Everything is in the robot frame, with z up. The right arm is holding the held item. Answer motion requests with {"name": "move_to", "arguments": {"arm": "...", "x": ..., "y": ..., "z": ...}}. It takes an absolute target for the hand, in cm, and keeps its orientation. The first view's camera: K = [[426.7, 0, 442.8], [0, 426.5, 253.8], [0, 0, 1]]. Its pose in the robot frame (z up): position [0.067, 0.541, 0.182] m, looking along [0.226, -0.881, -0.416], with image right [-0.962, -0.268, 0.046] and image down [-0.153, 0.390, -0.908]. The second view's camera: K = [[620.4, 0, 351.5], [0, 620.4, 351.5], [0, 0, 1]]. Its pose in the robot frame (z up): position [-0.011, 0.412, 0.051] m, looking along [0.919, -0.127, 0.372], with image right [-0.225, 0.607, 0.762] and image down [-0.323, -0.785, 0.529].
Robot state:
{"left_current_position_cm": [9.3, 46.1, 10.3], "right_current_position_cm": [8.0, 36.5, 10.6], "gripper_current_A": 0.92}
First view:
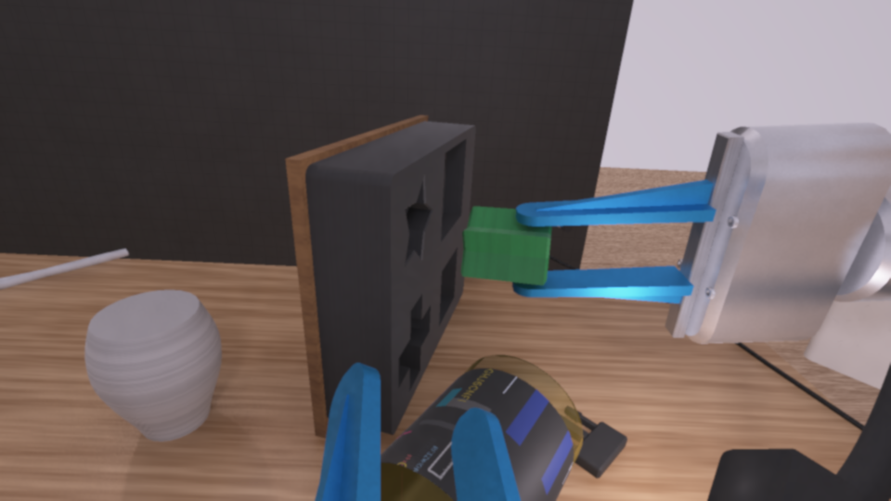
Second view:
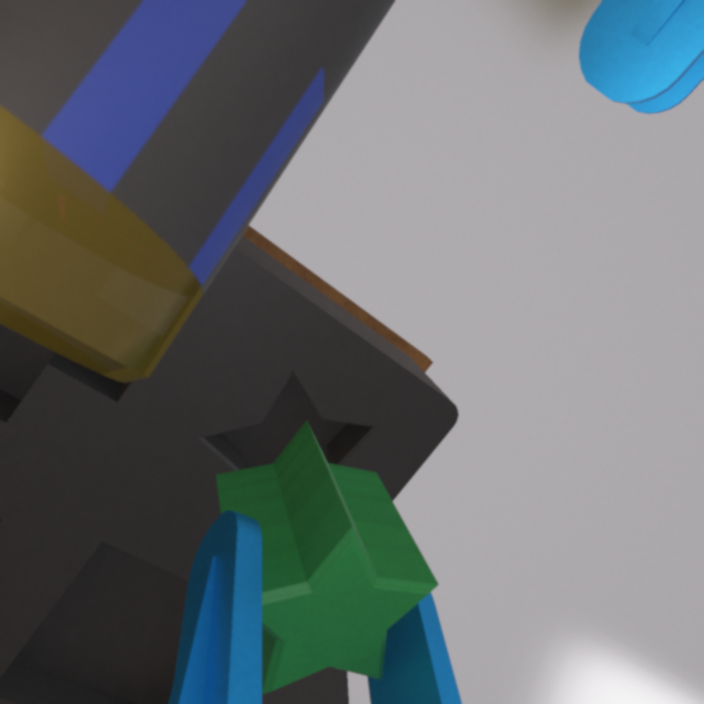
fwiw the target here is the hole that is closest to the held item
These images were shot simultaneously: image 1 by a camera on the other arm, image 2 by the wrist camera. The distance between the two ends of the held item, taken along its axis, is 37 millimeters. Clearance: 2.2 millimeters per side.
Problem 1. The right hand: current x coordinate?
8.0 cm

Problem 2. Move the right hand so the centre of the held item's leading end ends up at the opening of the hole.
{"name": "move_to", "arguments": {"arm": "right", "x": 10.4, "y": 36.2, "z": 11.1}}

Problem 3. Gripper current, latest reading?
0.92 A

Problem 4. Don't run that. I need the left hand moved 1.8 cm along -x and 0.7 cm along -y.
{"name": "move_to", "arguments": {"arm": "left", "x": 7.5, "y": 45.4, "z": 10.3}}
